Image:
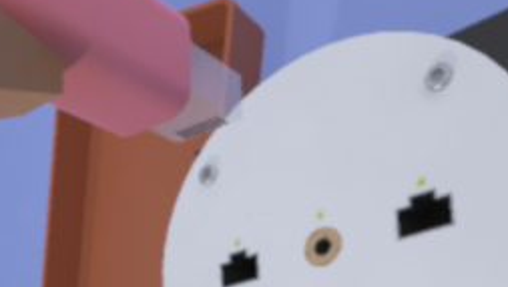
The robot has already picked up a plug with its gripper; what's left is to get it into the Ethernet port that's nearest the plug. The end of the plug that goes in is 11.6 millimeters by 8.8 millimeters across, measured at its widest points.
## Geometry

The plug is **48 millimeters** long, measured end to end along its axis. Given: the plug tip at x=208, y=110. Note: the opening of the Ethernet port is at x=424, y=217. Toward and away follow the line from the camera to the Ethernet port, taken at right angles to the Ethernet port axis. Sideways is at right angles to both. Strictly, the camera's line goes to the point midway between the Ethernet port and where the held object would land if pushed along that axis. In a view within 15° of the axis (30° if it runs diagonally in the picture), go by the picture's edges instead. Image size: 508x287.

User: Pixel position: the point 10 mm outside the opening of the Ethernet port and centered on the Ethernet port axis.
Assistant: x=407, y=208
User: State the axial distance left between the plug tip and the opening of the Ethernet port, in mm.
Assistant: 89.0
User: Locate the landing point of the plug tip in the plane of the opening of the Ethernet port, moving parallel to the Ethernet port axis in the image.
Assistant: x=425, y=224
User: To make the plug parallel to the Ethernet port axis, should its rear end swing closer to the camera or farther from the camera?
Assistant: farther
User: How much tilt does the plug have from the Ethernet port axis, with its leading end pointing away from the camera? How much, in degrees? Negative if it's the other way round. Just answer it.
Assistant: 3
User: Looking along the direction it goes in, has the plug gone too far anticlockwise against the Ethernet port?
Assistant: No
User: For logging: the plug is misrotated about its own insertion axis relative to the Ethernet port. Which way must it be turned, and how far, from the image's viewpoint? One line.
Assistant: counterclockwise 4 degrees
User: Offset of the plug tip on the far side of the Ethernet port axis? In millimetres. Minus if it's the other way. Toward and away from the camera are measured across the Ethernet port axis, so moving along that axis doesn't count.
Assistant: -1.3
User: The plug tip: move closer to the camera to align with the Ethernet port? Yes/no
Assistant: no
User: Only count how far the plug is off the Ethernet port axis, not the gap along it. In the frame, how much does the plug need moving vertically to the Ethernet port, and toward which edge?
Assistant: 1.3 mm, toward the top edge
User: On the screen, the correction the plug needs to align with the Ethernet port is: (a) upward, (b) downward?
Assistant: (a) upward
